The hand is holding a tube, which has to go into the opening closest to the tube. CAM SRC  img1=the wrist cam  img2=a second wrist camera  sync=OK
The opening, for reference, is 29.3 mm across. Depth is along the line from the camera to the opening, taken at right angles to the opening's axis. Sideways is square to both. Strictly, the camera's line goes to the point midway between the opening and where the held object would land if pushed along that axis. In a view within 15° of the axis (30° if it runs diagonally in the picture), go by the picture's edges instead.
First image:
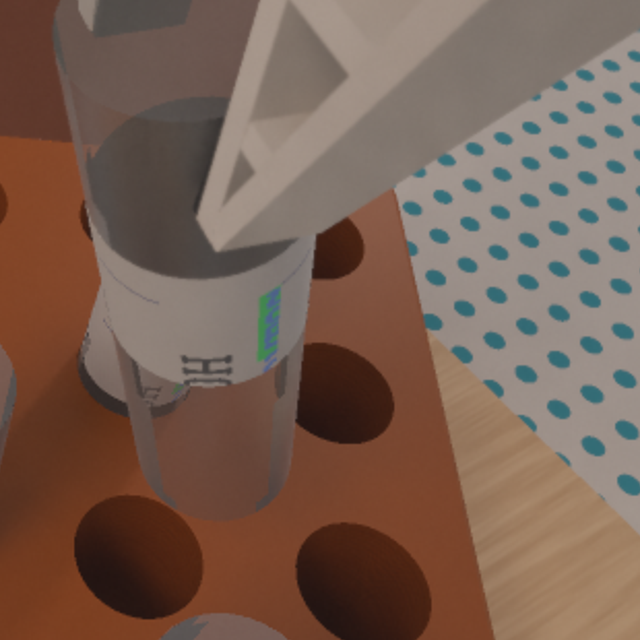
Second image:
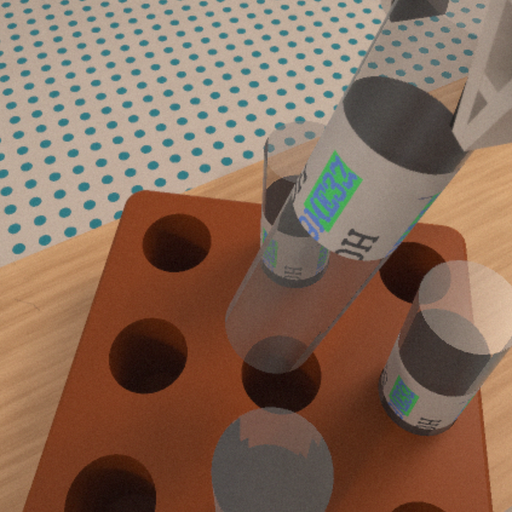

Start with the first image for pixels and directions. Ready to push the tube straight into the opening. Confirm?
No. Tilt the tube's top 11° right and 13° away from the camera, pivoting on its leading end. Shift the tube 2.6 mm left and 6.8 mm towards the camera. Then push it straight in.
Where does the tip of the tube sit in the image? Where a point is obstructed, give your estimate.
(212,451)
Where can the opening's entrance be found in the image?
(138,554)
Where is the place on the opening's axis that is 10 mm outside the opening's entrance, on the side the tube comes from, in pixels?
(147,538)
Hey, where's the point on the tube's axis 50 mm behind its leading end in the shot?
(206,333)
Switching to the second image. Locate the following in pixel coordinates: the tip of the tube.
(268,329)
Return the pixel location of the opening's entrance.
(281,373)
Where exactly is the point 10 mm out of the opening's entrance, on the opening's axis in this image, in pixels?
(282,362)
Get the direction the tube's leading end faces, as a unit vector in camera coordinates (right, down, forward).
[-0.29, 0.67, 0.68]
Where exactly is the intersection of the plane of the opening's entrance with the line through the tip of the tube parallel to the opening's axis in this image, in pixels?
(264,384)
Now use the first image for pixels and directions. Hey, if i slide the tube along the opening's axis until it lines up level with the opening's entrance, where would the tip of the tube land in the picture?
(161,538)
